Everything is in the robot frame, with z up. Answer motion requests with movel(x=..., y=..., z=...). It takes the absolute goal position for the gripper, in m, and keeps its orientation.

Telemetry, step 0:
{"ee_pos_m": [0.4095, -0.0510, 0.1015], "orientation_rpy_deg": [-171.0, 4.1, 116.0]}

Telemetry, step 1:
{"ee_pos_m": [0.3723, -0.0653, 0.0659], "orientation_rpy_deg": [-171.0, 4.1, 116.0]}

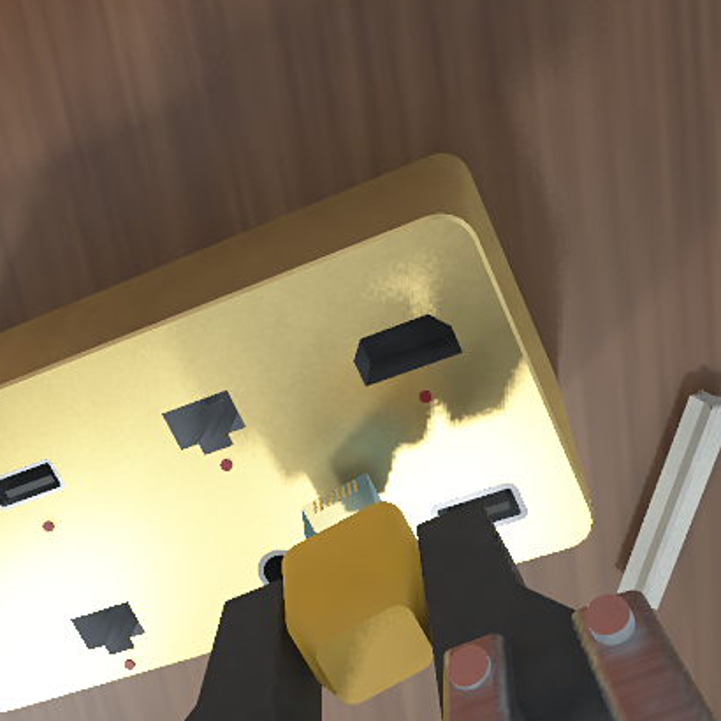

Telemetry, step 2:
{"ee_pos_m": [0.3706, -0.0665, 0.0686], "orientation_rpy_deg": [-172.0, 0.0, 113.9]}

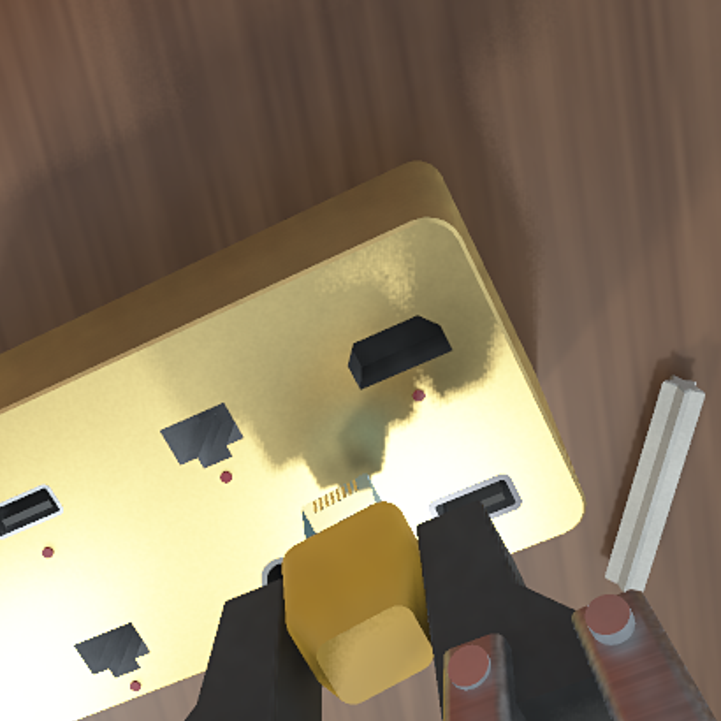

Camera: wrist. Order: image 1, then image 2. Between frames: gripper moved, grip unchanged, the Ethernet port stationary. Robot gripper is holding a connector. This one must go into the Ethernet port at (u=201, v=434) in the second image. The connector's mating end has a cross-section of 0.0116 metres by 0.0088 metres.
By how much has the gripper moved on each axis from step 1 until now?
[-0.0017, -0.0012, 0.0027]

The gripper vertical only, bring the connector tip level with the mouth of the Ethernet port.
movel(x=0.3706, y=-0.0665, z=0.0633)
